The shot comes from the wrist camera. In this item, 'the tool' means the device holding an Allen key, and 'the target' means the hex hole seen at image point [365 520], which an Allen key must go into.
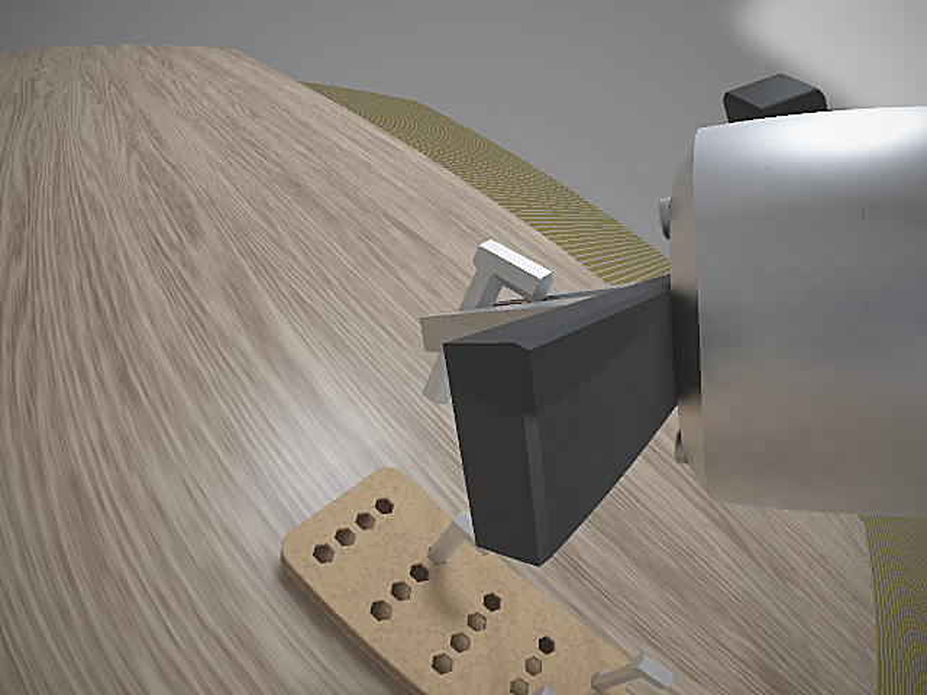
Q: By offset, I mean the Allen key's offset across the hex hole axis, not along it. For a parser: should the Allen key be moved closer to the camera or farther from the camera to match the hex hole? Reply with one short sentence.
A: It should be moved farther from the camera.
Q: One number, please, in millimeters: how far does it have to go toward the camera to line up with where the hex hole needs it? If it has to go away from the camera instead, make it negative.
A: -5.8 mm
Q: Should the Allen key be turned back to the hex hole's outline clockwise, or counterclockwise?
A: counterclockwise
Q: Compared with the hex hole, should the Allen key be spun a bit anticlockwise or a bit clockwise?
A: anticlockwise
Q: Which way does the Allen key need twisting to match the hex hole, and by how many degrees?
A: Counterclockwise, 8°
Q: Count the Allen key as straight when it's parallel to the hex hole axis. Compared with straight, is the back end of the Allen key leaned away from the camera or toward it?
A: Away from the camera
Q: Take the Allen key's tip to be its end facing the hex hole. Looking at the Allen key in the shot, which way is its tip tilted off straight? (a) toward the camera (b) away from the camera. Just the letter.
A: a
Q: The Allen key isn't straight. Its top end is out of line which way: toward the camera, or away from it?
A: away
